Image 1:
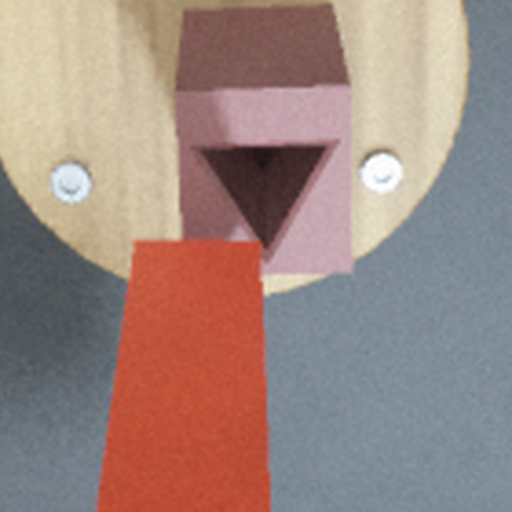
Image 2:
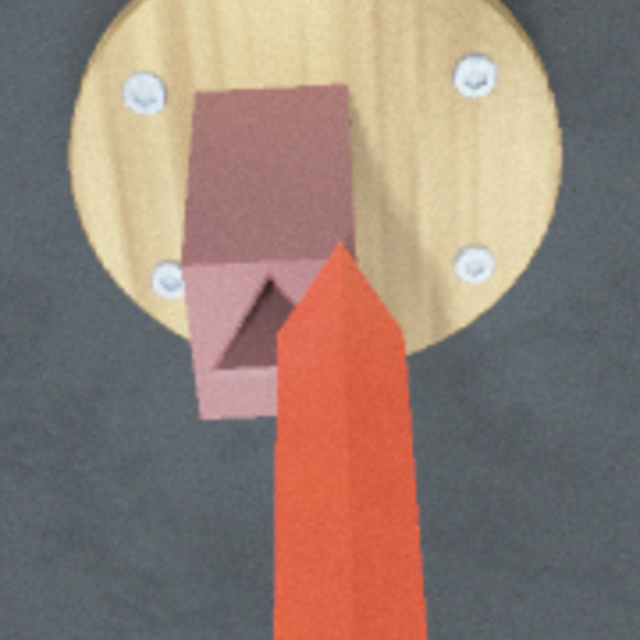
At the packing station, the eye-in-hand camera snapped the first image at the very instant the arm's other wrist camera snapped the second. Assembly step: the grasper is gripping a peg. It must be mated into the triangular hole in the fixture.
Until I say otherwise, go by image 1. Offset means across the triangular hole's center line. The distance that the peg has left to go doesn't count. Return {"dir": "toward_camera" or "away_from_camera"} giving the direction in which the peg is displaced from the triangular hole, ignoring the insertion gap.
{"dir": "away_from_camera"}
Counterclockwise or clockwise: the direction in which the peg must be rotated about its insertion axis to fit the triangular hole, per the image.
counterclockwise
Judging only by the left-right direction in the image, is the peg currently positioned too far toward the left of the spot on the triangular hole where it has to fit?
Yes
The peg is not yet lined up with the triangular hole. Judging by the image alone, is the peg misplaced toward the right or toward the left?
Toward the left
